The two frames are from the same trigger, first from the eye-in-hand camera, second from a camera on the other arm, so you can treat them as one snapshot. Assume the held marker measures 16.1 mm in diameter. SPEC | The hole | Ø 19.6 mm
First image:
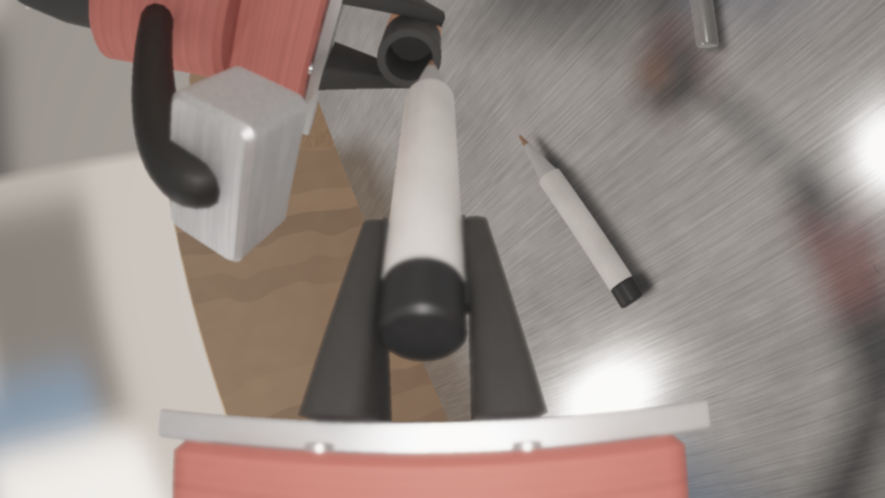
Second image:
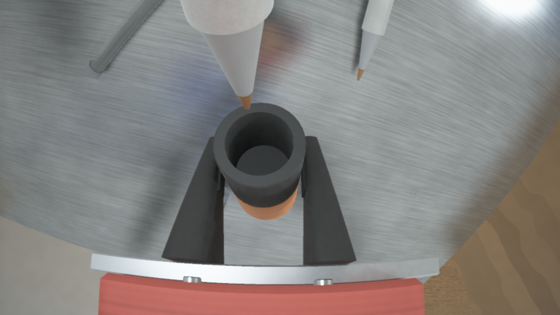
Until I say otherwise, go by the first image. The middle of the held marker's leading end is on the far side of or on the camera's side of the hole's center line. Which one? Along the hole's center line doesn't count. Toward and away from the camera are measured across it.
camera's side
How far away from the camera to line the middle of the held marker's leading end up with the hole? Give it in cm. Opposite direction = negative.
0.12
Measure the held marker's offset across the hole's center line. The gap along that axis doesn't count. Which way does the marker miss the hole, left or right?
right
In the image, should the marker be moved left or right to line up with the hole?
Left
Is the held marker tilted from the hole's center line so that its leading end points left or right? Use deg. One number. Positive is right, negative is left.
0
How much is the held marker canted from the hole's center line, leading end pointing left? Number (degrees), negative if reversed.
0
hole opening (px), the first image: [408, 59]
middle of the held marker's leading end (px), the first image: [431, 62]
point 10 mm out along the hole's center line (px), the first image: [407, 67]
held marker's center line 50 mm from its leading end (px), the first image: [429, 117]
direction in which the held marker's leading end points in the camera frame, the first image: [-0.01, -0.67, 0.74]
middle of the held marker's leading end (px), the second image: [247, 107]
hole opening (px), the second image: [258, 142]
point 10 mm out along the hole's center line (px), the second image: [256, 126]
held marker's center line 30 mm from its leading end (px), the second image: [233, 32]
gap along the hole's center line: 0.46 cm
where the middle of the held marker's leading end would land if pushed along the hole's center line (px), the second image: [248, 115]
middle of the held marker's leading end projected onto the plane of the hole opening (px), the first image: [431, 58]
